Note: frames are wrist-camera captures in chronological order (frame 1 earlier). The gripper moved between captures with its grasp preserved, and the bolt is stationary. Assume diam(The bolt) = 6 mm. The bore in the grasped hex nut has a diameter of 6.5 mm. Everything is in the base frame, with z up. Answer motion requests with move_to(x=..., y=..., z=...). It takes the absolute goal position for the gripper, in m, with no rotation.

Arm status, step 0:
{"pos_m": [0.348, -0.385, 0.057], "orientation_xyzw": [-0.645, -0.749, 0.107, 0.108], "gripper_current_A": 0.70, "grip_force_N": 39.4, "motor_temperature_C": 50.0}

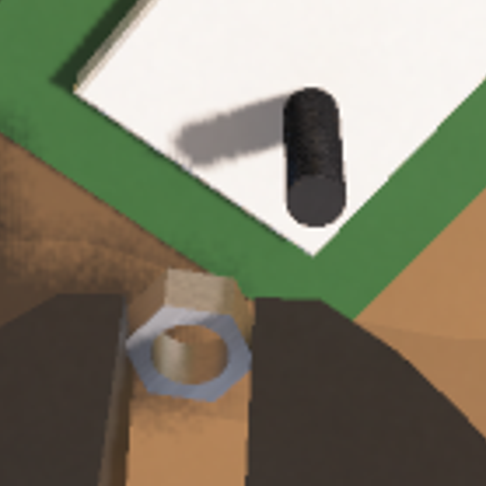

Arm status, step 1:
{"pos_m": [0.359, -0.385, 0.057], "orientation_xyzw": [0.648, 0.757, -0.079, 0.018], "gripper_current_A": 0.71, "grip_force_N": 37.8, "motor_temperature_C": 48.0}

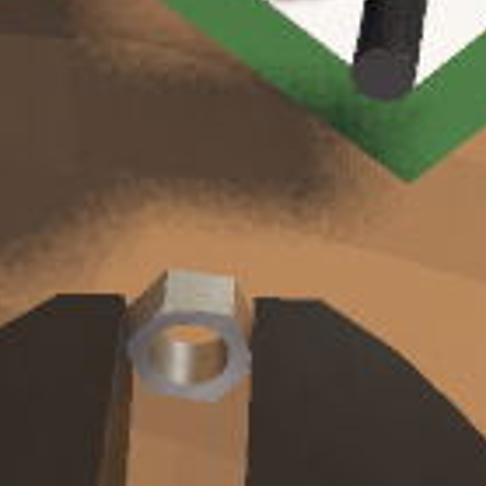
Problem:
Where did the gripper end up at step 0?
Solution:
[0.348, -0.385, 0.057]

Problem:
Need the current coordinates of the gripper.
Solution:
[0.359, -0.385, 0.057]

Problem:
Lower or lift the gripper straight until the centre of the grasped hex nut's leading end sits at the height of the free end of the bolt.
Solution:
move_to(x=0.359, y=-0.385, z=0.034)

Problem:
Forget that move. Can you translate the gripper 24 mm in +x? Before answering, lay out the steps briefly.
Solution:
Now at [0.359, -0.385, 0.057]
Move by [0.024, 0.000, 0.000]
x: 0.359 + 0.024 = 0.383
y: -0.385 + 0.000 = -0.385
z: 0.057 + 0.000 = 0.057
So: move_to(x=0.383, y=-0.385, z=0.057)
